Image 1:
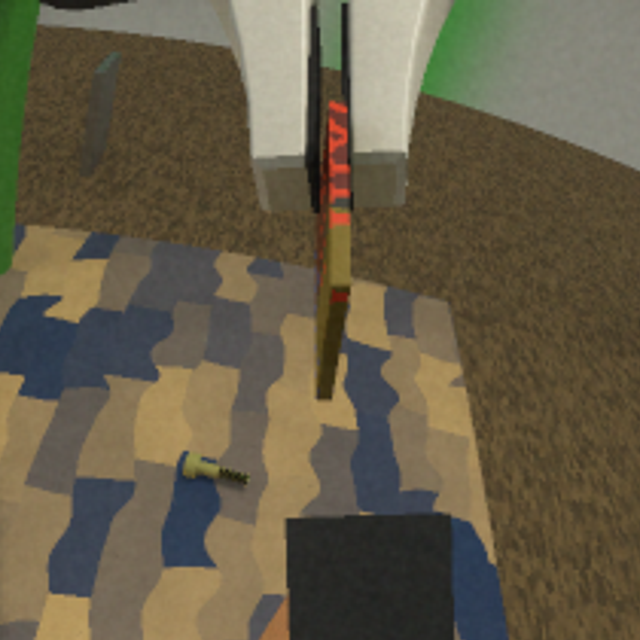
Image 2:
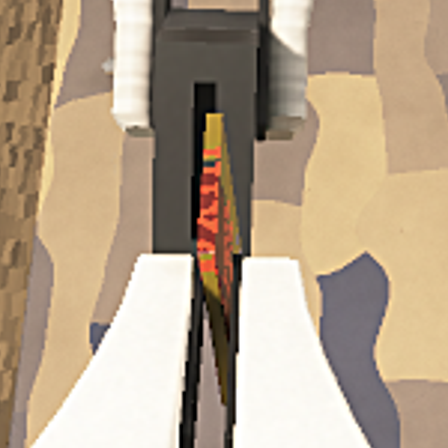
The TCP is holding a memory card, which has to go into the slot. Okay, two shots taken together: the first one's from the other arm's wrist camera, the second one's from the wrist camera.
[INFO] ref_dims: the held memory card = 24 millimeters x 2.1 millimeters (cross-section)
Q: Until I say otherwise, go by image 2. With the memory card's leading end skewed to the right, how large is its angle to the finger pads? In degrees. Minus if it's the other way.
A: -1
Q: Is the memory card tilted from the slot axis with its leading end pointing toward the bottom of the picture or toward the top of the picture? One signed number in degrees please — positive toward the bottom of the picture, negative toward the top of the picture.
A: -19
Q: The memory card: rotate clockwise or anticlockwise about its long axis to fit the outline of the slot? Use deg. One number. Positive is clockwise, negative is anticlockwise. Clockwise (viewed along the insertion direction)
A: 8
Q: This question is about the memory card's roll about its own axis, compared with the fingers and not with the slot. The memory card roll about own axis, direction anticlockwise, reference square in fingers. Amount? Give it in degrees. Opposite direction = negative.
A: 8
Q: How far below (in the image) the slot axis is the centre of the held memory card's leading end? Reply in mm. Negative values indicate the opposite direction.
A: -1.8
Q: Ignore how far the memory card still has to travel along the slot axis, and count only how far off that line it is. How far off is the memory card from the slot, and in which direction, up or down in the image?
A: 1.8 mm up
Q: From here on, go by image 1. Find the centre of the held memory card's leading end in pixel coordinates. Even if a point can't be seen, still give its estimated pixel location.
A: (331, 349)
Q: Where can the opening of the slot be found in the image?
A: (369, 526)
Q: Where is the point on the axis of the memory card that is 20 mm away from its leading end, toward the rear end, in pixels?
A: (330, 226)
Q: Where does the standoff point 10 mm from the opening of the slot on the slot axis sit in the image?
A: (367, 442)
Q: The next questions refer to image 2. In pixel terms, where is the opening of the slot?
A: (203, 162)
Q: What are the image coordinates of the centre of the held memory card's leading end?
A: (225, 186)
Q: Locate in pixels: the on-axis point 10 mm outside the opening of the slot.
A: (200, 178)
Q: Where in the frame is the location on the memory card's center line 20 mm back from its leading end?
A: (221, 272)
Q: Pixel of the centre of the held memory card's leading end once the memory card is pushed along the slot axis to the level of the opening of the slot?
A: (228, 151)
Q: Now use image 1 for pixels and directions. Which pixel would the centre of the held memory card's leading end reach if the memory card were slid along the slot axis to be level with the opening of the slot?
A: (335, 526)
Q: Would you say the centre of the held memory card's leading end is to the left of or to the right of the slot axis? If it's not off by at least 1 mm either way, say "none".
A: Left
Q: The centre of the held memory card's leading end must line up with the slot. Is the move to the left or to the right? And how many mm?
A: Right, 3.9 mm
